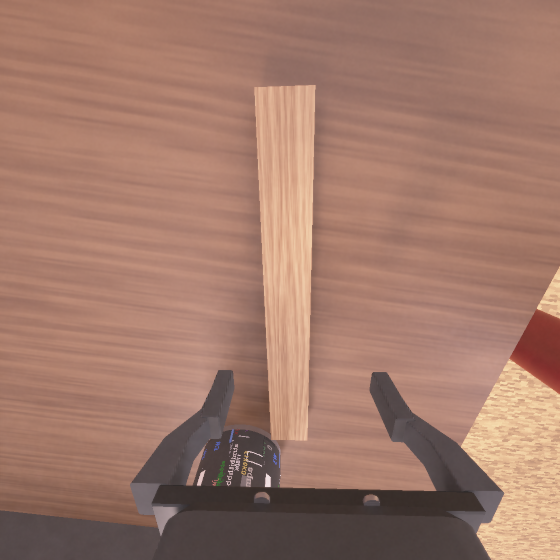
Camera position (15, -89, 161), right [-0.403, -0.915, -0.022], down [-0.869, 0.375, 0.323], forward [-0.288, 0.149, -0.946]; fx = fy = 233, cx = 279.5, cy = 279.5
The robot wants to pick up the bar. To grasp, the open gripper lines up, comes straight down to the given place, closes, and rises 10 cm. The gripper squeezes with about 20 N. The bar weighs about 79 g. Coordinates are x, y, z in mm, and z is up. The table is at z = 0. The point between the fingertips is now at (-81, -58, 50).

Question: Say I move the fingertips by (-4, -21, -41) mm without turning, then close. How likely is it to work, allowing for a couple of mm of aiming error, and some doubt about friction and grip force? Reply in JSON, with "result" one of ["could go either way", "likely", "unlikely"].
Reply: {"result": "unlikely"}

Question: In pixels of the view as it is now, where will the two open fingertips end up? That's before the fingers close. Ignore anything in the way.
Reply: (272, 334) and (379, 335)
